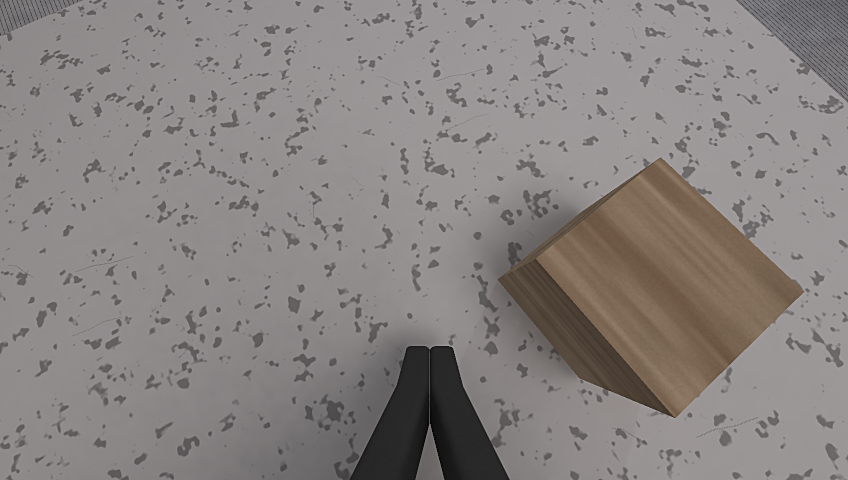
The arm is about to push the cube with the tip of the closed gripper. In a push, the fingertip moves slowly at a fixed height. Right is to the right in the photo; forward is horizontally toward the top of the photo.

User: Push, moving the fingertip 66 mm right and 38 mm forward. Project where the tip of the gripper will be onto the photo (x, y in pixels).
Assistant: (588, 270)

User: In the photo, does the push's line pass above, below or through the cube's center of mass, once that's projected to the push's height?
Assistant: Above it

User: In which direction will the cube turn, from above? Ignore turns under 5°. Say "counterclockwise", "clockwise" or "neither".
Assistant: clockwise
